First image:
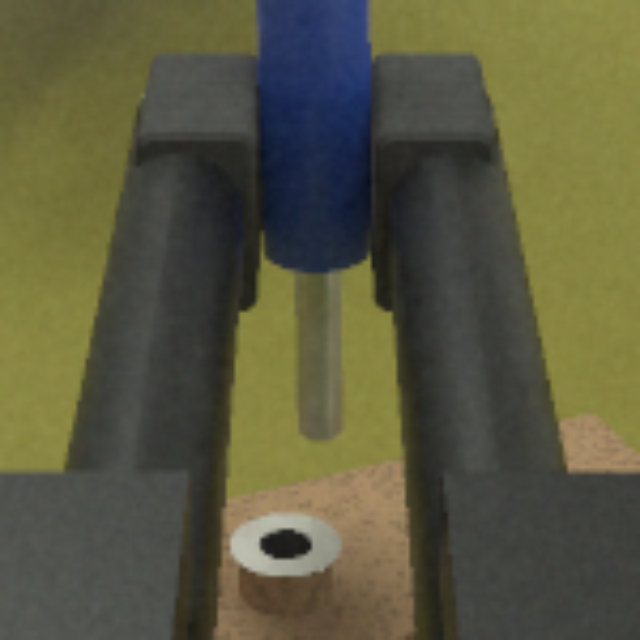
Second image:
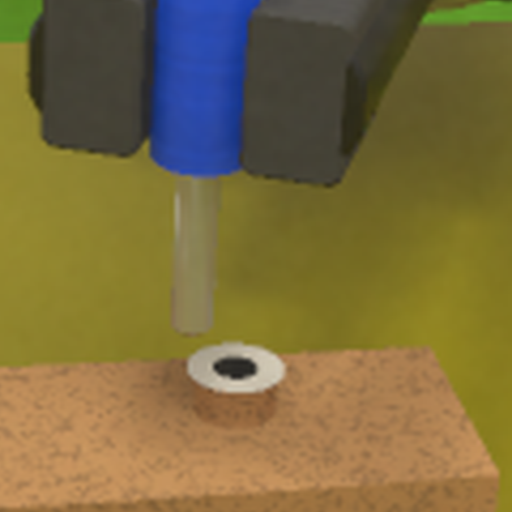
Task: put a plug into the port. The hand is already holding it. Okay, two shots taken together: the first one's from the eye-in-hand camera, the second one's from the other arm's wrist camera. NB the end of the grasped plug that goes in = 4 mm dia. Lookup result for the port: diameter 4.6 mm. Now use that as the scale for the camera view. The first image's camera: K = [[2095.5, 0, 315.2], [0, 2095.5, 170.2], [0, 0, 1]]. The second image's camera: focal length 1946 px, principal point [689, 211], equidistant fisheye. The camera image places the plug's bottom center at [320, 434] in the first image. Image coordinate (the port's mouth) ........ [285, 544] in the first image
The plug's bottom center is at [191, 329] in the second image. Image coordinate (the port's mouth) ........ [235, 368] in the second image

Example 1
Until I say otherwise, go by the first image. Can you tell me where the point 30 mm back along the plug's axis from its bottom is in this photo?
[315, 118]
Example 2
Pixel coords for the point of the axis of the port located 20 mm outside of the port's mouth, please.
[284, 341]
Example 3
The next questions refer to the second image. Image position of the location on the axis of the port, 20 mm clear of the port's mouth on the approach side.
[244, 182]
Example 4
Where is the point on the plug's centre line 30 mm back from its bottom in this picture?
[207, 30]
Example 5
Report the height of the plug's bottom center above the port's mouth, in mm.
7.2 mm
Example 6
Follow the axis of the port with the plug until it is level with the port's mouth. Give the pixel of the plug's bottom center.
[189, 395]
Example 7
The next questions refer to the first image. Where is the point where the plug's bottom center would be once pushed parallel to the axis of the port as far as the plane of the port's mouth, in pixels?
[320, 503]
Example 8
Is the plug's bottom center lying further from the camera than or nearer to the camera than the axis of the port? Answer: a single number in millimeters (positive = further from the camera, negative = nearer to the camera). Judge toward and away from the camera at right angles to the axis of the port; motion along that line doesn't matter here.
6.5
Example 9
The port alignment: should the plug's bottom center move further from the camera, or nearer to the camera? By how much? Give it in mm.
Nearer, 6.5 mm
